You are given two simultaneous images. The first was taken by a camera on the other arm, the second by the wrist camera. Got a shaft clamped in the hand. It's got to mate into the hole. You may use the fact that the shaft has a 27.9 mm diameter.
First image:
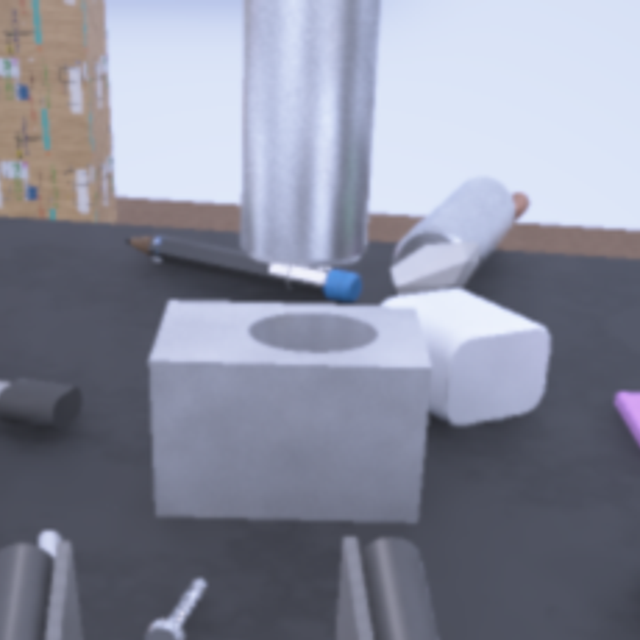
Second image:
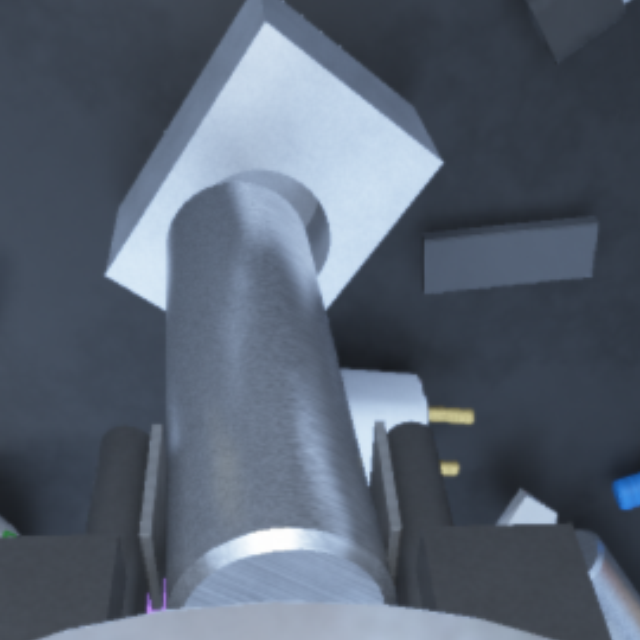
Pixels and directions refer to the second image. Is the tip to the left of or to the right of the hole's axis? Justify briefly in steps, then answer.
Tip at x=237, y=247, hole at x=260, y=240
Gap along the axis ≈ 19.9 mm
Pushed straight in, it lands at x=235, y=208
Its miss has a component of 22.7 px left
Scale that way ≈ 4.61 px/mm
Offset = 22.7 / 4.61 = 4.9 mm
=> left
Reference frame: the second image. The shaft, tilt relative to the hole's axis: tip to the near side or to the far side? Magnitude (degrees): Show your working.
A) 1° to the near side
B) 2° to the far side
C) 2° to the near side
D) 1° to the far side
If it were straight, the shaft would be seen about 24° from end-on
It's seen about 26° from end-on
Its back end leans 26 - 24 = 2° to the far side, so its tip points to the near side
=> C
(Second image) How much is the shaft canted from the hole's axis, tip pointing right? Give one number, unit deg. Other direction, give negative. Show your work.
Tip at x=237, y=247
50 mm back along its center line: x=255, y=391
If it were straight, that would be at x=243, y=382
The difference has a component of 11.0 px right
At about 6.34 px/mm, that's 11.0 / 6.34 = 1.7 mm
Its back end leans asin(1.7 / 50) = 2° that way, so its tip points left
=> -2
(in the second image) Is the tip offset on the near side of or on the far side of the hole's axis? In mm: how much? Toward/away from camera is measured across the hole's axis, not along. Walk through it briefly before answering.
The second image: tip at x=237, y=247, hole at x=260, y=240
The first image: tip at x=303, y=254, hole at x=313, y=331
Let g be the gap along the axis, d the offset away from the second image's camera, and s the offset to the right in the second image
s ≈ -4.9 mm
In the second image it looks 1.0 mm out along the axis: 0.4 g + 0.92 d + 0.03 s = 1.0
In the first image it looks 16.4 mm out along the axis: 0.95 g + 0.19 d + 0.23 s = 16.4
Solving: g = 19.9 mm, d = -7.4 mm
=> near side, 7.4 mm
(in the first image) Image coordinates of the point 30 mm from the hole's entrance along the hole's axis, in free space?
x=317, y=199
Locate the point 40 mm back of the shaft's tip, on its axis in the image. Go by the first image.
x=310, y=54
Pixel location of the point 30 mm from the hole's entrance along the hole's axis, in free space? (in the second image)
x=266, y=304
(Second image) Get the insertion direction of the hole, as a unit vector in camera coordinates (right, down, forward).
[-0.10, -0.65, 0.76]
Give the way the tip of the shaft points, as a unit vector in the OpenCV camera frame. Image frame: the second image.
[-0.13, -0.67, 0.73]
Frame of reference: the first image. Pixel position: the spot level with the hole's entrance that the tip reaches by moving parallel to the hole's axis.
x=300, y=342
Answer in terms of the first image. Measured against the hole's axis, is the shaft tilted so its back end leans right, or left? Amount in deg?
right, 1°
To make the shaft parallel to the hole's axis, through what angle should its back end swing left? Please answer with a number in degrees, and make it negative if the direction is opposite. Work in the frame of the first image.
1
